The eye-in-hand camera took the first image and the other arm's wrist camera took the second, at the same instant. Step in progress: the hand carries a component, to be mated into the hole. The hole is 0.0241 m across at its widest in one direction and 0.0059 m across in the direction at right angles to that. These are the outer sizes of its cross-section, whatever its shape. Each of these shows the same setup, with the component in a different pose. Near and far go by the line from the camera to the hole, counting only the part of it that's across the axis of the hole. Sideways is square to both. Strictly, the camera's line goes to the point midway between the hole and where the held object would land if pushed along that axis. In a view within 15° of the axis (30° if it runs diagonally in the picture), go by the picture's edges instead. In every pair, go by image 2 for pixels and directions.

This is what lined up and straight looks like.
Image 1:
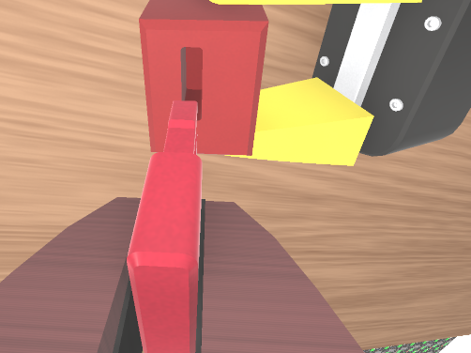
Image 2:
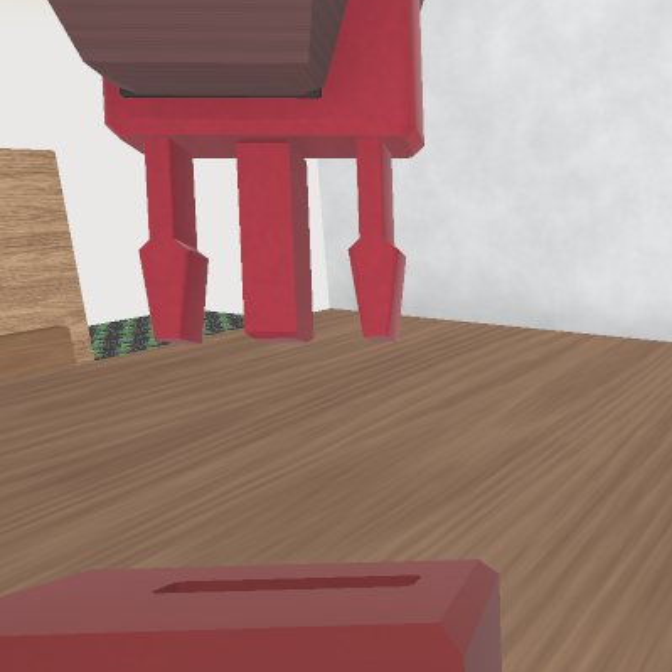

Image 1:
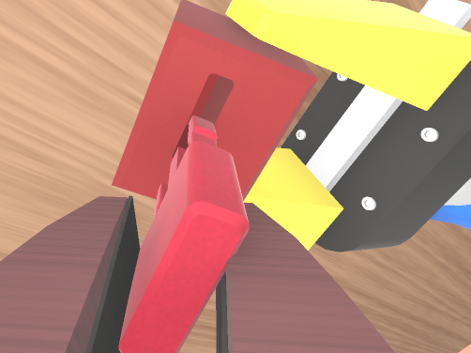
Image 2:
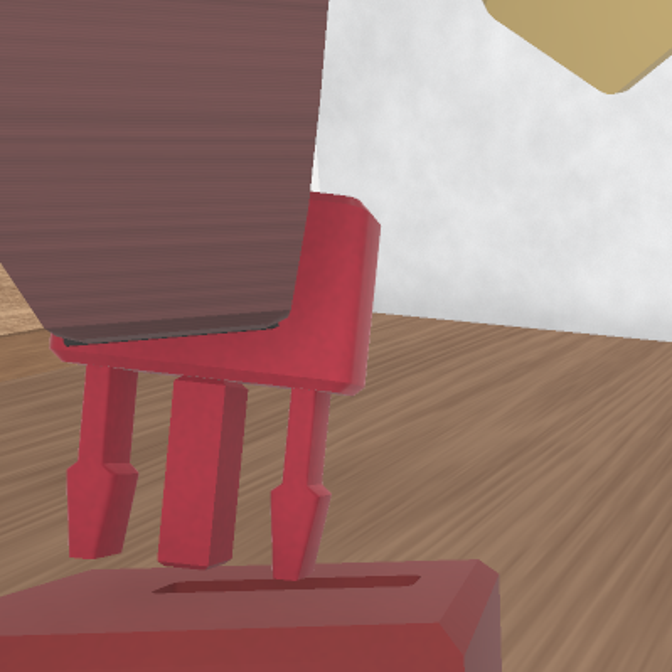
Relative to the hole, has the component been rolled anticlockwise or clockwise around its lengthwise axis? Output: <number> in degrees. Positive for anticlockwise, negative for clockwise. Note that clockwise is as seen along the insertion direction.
-1
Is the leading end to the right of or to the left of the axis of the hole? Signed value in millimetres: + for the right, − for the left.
-8.3
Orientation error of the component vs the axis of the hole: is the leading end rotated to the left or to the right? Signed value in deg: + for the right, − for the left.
-7

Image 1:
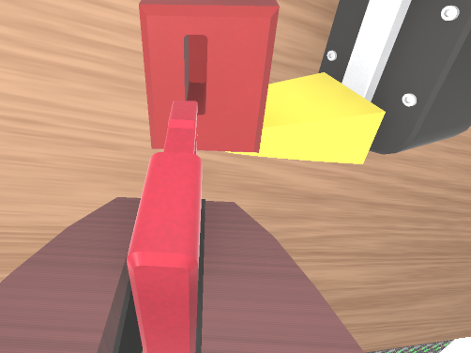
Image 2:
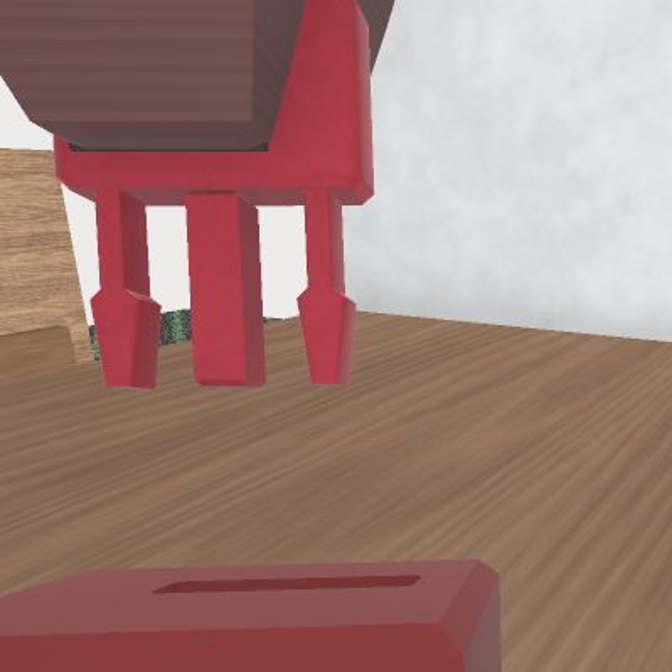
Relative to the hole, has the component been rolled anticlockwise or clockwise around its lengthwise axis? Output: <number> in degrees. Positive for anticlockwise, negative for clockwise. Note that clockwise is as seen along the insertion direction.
0
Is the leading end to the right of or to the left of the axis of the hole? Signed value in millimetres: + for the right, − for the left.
-4.5
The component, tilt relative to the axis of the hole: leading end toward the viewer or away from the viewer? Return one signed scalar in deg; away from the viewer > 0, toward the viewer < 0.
0
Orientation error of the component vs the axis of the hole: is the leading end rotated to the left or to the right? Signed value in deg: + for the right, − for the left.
0
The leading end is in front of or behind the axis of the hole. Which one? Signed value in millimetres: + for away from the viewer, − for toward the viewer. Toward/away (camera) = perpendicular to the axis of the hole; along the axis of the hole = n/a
3.0
